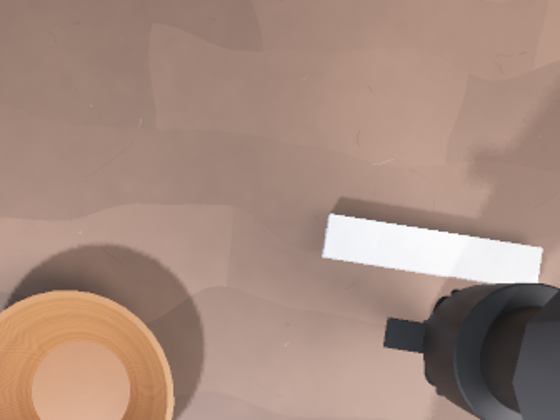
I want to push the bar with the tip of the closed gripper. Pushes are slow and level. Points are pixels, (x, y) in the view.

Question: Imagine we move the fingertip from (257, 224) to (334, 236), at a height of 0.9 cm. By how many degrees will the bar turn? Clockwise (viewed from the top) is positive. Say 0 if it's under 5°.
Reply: 0
